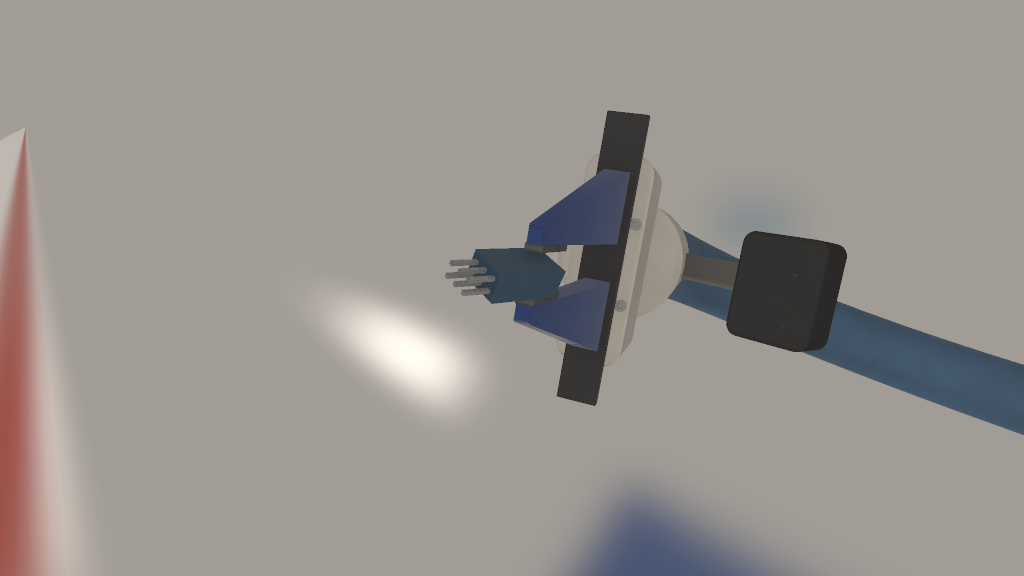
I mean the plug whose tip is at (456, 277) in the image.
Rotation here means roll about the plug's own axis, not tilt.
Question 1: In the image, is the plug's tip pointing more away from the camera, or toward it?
toward

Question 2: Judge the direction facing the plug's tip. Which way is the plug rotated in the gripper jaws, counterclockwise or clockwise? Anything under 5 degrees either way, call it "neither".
clockwise

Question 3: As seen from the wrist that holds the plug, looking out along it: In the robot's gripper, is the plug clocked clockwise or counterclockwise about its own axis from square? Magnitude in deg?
counterclockwise, 23 degrees

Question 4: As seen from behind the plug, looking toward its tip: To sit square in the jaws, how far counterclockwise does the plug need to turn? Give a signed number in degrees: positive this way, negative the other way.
-23

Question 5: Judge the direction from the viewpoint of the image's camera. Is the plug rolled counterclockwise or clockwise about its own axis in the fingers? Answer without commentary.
clockwise
